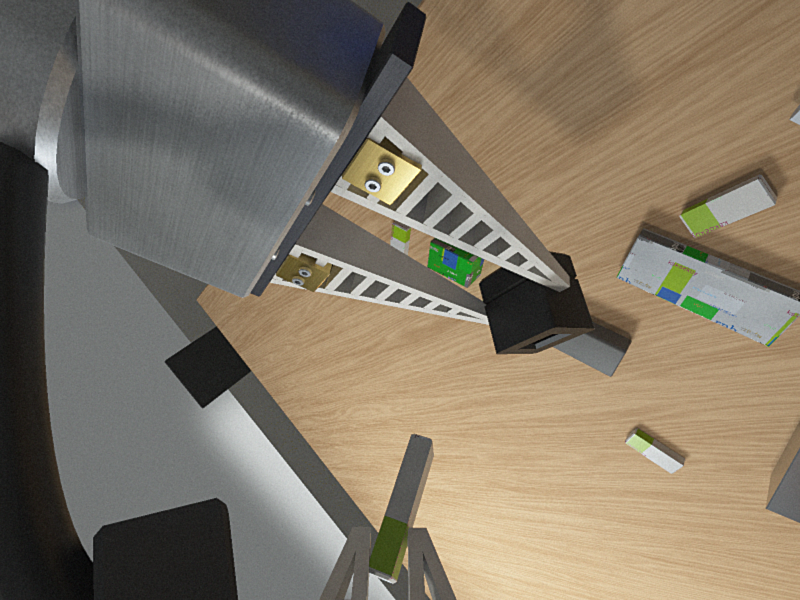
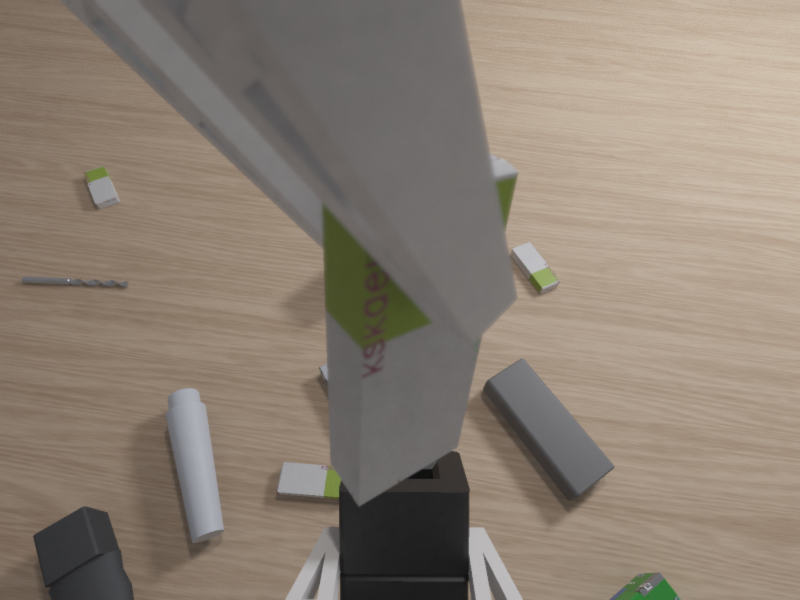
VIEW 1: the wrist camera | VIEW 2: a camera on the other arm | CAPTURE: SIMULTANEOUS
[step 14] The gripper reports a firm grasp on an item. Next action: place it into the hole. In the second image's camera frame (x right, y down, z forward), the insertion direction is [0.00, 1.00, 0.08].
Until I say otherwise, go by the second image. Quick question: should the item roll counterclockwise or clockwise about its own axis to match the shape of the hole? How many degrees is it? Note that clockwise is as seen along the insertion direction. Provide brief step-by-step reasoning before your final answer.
Across its leading end, its midline runs from (349, 484) to (436, 435)
Matched to the hole, that would run from (342, 455) to (447, 462)
So it's rolled about 37° counterclockwise
=> 37° clockwise
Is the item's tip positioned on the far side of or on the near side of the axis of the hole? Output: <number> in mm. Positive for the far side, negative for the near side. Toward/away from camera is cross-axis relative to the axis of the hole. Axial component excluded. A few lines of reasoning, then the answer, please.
The second image: leading end at (395, 458), hole at (404, 469)
The first image: leading end at (423, 443), hole at (543, 341)
Let g be the gap along the axis, d the offset away from the second image's camera, and s the offset to the right in the second image
s ≈ -1.5 mm
In the second image it looks 1.2 mm out along the axis: 0.91 g + 0.42 d = 1.2
In the first image it looks -41.3 mm across the axis (right is positive): 0.64 d - 0.77 s = -41.3
Solving: g = 31.9 mm, d = -66.3 mm
=> -66.3
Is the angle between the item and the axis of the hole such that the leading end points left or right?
left
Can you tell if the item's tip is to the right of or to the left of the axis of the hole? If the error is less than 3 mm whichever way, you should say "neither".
neither
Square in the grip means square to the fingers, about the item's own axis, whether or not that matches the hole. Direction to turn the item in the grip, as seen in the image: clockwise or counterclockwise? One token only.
clockwise
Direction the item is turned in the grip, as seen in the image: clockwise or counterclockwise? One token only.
counterclockwise
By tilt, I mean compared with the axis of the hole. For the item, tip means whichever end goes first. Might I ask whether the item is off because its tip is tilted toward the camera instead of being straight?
No
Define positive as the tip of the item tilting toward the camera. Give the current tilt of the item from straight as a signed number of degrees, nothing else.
-31
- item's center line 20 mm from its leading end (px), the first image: (402, 512)
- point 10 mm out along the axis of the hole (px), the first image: (551, 366)
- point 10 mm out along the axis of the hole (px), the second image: (404, 433)
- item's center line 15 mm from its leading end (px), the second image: (404, 368)
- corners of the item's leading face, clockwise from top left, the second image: (339, 468), (424, 422), (448, 449), (361, 501)
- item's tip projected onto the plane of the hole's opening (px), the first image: (405, 340)
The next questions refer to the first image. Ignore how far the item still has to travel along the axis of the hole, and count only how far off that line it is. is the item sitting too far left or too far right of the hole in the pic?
too far left
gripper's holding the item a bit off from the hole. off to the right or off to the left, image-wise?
to the left
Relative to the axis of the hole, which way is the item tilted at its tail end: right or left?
left
